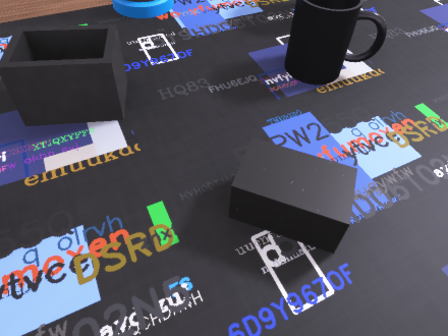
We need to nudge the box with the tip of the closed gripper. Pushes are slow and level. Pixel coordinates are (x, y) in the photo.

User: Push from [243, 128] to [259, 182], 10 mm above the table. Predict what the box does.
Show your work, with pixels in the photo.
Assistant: In the photo, it goes mostly down.
The center of mass is at [291, 193]. Projected to the push's height, it's at [288, 202].
The push's line passes left of the center of mass.
Pushing down, left of the center of mass, turns it counterclockwise.
Answer: It slides, and turns counterclockwise by about 15° (seen from above).
